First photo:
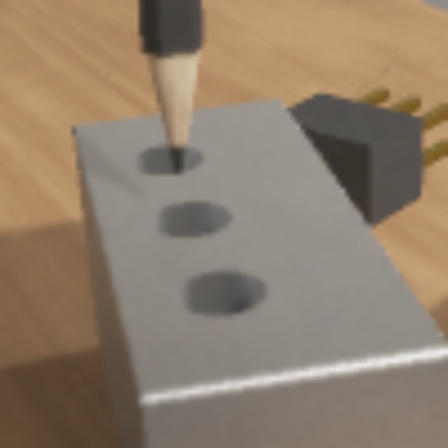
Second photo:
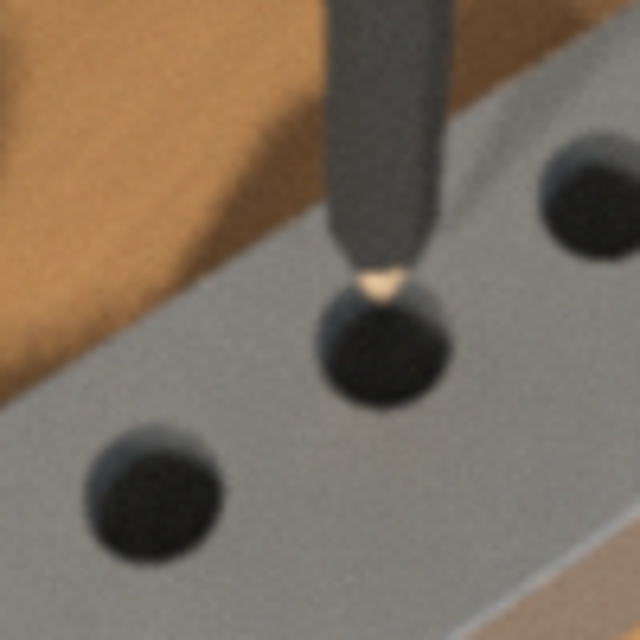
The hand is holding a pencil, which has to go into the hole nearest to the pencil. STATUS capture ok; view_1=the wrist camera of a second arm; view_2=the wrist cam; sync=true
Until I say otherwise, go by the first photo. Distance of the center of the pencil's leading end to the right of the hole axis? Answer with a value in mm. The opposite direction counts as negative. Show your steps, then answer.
Bottom at (179, 172), hole at (191, 219)
Gap along the axis ≈ 6.3 mm
Pushed straight in, it lands at (182, 217)
Its miss has a component of 8.8 px left
Scale that way ≈ 7.91 px/mm
Offset = 8.8 / 7.91 = 1.1 mm
Answer: -1.1
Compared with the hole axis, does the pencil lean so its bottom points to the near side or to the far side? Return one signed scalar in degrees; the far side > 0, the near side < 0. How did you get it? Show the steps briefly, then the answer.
If it were straight, the pencil would be seen about 66° from end-on
It's seen about 69° from end-on
Its top leans 69 - 66 = 3° to the far side, so its bottom points to the near side
Answer: -3
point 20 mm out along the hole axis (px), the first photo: (180, 68)
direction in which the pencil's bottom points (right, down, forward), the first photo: [0.04, 0.90, 0.43]
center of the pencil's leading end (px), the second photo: (380, 298)
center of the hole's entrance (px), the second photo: (384, 342)
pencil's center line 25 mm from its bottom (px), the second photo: (384, 178)
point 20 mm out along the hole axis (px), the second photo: (368, 253)
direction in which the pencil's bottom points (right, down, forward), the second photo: [-0.06, 0.48, 0.87]
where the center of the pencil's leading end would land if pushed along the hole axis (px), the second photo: (385, 325)
